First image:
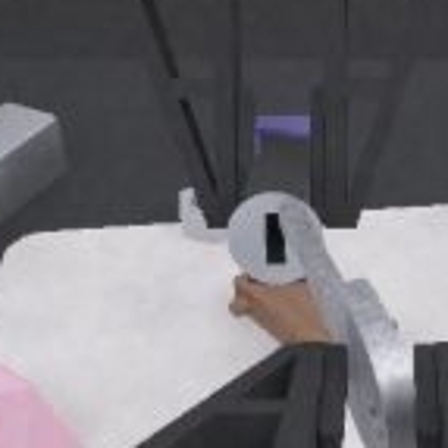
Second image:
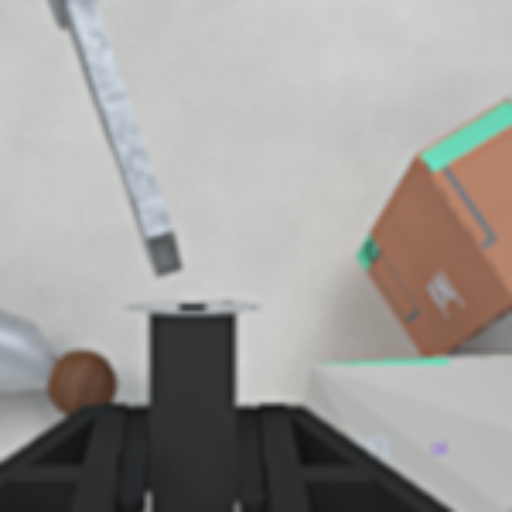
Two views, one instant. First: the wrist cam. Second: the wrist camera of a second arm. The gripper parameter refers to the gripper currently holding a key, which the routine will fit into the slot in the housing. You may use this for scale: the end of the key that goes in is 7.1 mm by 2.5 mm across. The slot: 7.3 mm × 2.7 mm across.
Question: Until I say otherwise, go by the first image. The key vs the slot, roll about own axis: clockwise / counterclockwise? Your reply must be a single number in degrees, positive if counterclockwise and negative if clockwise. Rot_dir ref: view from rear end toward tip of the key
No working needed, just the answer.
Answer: 7
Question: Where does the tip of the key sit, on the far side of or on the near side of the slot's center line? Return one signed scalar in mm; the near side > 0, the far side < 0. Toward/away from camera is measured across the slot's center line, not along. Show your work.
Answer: The first image: tip at (287, 212), slot at (275, 238)
The second image: tip at (169, 272), slot at (192, 307)
Let g be the gap along the axis, d the offset away from the first image's camera, and s the offset to the right in the first image
s ≈ 0.7 mm
In the first image it looks -3.6 mm out along the axis: 0.36 g + 0.93 d - 0.01 s = -3.6
In the second image it looks 3.2 mm out along the axis: 1.0 g + 0.09 d + 0.02 s = 3.2
Solving: g = 3.7 mm, d = -5.3 mm
Answer: 5.3
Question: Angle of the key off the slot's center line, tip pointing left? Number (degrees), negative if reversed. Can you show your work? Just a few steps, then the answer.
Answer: Tip at (287, 212)
30 mm back along its center line: (357, 347)
If it were straight, that would be at (264, 305)
The difference has a component of 101.4 px right
At about 9.28 px/mm, that's 101.4 / 9.28 = 10.9 mm
Its rear end leans asin(10.9 / 30) = 21° that way, so its tip points left
Answer: 21
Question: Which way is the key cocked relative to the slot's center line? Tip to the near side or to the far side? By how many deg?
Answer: 7° to the near side
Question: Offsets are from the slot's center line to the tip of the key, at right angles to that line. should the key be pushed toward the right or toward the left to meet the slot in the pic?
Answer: toward the left
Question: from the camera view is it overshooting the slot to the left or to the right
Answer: to the right
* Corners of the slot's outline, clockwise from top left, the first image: (264, 213), (284, 212), (286, 264), (266, 264)
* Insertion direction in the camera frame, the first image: [0.03, -0.37, 0.93]
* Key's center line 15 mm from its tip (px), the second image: (117, 120)
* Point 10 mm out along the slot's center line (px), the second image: (192, 201)
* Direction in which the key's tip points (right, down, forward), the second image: [0.32, 0.94, -0.09]
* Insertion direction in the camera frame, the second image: [0.00, 0.99, 0.12]
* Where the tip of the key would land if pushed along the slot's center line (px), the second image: (169, 312)
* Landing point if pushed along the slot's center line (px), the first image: (289, 203)
